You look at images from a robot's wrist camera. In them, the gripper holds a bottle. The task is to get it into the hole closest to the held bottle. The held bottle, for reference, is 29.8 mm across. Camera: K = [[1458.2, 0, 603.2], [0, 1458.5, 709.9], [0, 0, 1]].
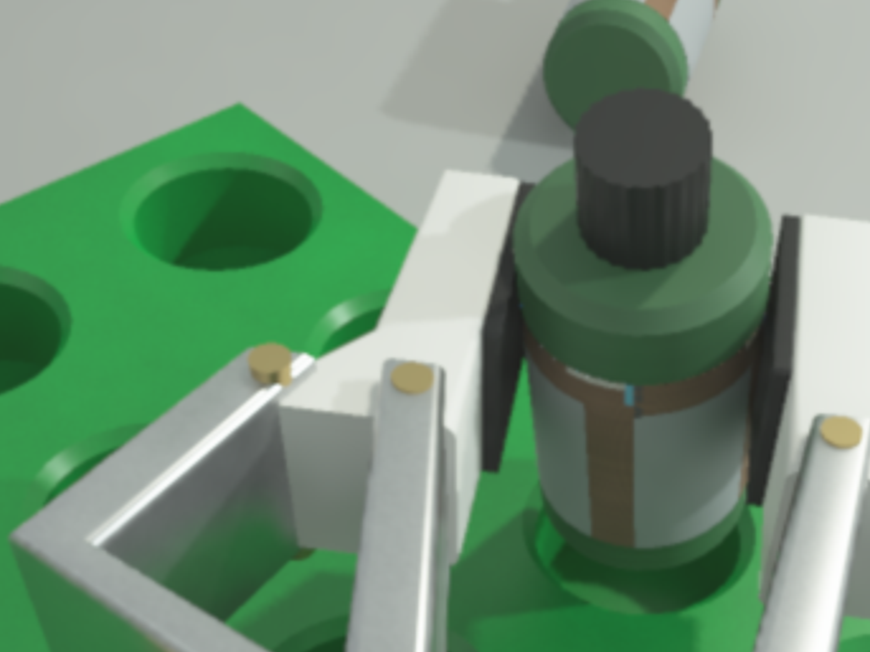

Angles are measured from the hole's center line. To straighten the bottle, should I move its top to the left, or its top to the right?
Top to the right
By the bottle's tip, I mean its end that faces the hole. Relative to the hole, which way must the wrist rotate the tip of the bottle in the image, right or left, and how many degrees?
Left, 4 degrees
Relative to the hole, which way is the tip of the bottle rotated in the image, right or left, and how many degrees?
Right, 4 degrees
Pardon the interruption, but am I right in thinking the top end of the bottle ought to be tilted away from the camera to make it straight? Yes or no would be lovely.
Yes
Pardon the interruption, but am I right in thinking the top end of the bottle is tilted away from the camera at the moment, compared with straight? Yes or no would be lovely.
No
